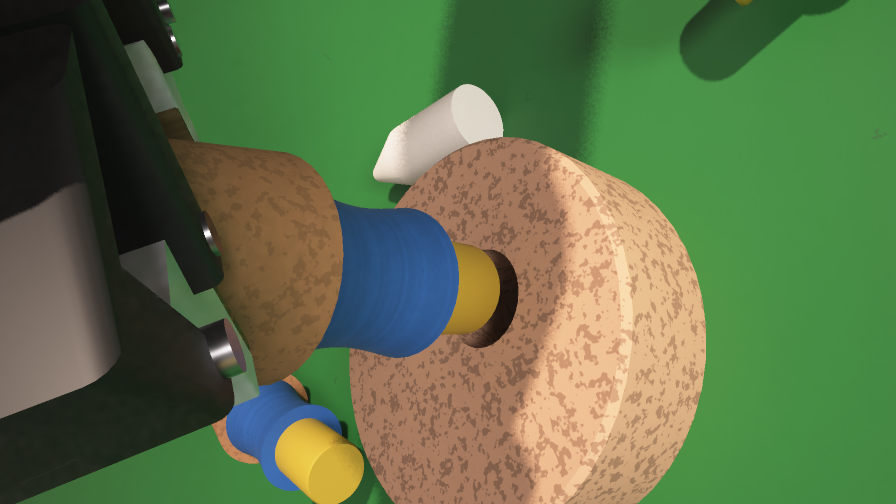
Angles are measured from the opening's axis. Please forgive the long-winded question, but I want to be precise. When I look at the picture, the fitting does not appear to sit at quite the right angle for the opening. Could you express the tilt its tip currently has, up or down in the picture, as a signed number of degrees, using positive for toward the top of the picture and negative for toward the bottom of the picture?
+3.2°

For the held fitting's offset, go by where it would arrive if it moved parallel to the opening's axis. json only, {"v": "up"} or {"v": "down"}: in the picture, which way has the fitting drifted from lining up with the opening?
{"v": "up"}

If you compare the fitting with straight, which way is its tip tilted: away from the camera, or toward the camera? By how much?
Away from the camera, 15.0 degrees

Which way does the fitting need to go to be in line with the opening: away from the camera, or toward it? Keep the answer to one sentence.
It needs to go toward the camera.
